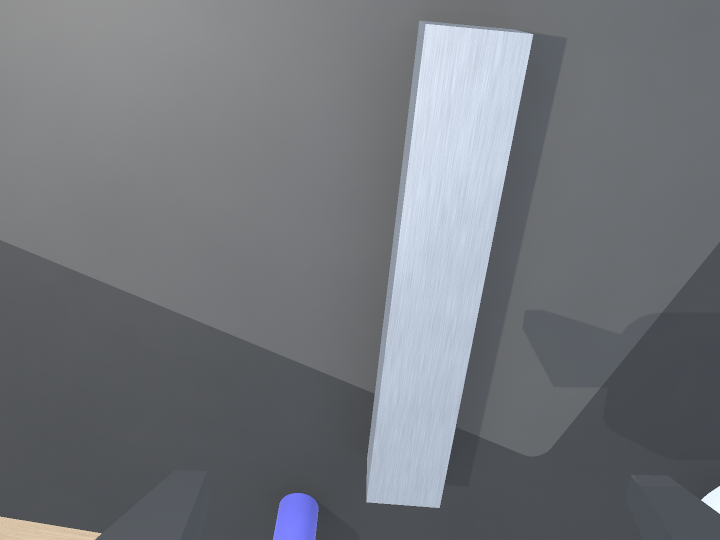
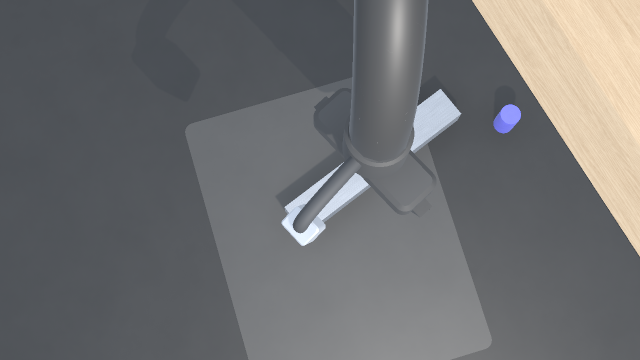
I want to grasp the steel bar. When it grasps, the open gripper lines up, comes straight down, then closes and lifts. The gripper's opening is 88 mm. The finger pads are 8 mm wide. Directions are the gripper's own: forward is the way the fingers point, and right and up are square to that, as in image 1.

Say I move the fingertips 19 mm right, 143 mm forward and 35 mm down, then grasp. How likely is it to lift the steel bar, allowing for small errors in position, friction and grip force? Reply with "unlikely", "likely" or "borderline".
borderline
